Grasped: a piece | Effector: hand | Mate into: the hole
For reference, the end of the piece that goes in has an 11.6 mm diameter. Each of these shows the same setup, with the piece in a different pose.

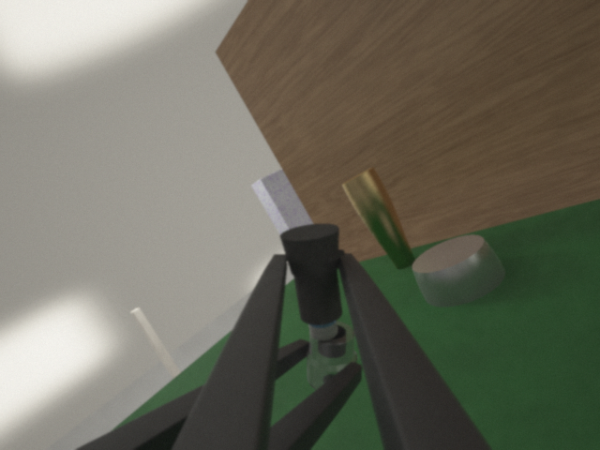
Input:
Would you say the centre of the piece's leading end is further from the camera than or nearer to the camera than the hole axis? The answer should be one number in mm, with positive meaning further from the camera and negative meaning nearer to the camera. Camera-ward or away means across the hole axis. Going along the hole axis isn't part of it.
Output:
-3
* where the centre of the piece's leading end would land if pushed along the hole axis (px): (324, 334)
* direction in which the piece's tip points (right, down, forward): [0.15, 0.96, 0.23]
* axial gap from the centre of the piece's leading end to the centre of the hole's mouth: 1 mm

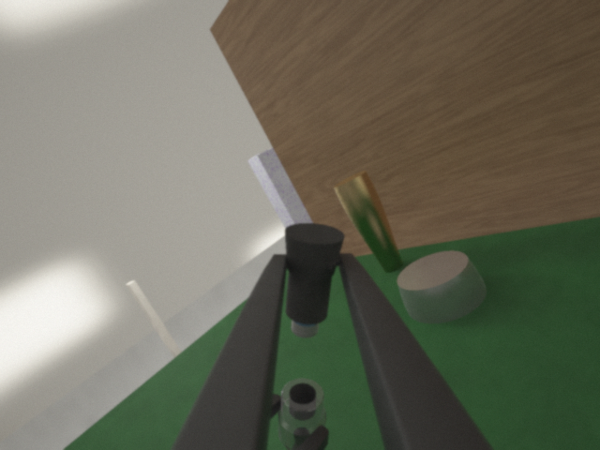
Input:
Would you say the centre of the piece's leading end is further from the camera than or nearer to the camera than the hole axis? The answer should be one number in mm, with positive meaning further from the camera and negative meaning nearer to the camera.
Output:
4
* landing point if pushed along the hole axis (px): (303, 386)
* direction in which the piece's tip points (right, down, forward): [-0.08, 0.94, 0.32]
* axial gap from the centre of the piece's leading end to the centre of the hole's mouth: 30 mm

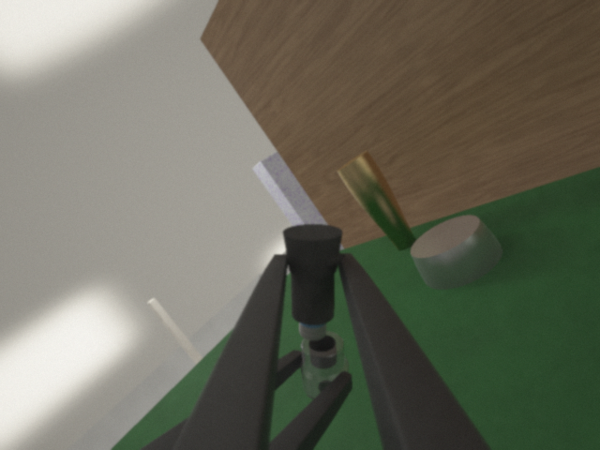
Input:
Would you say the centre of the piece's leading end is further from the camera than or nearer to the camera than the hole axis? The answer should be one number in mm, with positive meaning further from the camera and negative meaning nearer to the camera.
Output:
-6
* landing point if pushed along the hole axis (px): (315, 352)
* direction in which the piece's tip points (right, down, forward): [0.01, 0.97, 0.25]
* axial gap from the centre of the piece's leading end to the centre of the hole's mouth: 10 mm

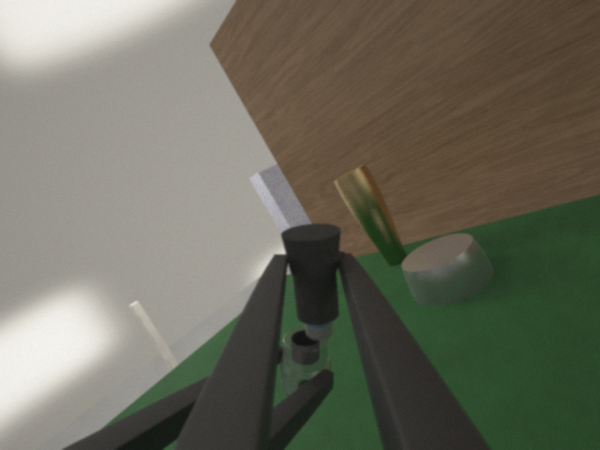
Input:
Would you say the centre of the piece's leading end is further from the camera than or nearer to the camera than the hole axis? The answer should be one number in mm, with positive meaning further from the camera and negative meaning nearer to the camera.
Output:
0
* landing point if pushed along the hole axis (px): (319, 338)
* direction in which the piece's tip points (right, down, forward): [0.09, 0.96, 0.26]
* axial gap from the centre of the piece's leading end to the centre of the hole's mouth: 3 mm

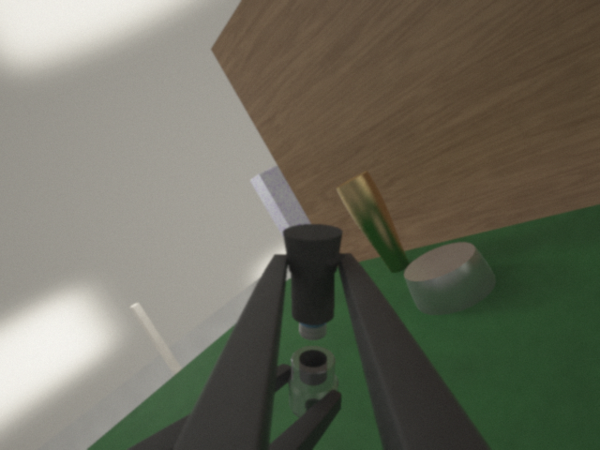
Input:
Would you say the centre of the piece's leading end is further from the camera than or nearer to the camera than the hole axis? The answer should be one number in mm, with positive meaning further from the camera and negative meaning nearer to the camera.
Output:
0
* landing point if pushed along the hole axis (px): (313, 358)
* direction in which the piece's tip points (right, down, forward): [0.01, 0.97, 0.25]
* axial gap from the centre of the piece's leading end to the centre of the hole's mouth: 12 mm

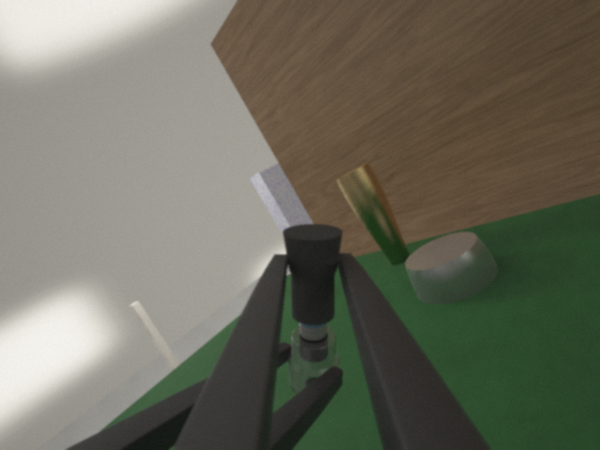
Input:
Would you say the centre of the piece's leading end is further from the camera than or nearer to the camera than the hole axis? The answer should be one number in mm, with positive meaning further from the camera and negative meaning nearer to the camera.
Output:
0
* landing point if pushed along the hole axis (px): (313, 335)
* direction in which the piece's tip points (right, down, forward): [0.02, 0.97, 0.25]
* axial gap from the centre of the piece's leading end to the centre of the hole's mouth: 1 mm

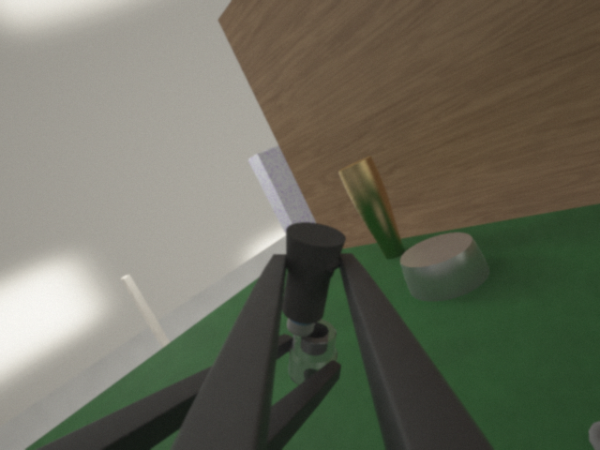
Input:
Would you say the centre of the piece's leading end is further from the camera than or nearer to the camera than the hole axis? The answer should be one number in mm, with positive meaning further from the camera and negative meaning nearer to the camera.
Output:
-4
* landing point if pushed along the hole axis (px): (299, 333)
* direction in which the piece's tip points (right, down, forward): [-0.14, 0.93, 0.35]
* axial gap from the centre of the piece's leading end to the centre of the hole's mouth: 3 mm

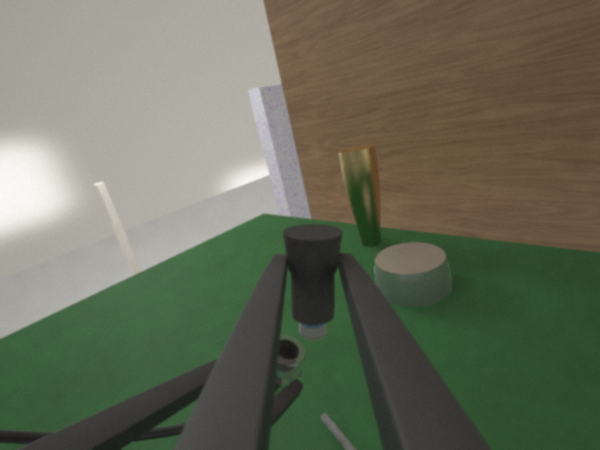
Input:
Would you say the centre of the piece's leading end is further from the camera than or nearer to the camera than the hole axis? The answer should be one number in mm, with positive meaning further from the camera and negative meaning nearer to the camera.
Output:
-11
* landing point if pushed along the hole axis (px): (295, 373)
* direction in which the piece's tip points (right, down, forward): [0.01, 0.97, 0.25]
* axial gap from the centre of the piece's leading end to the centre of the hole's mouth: 26 mm
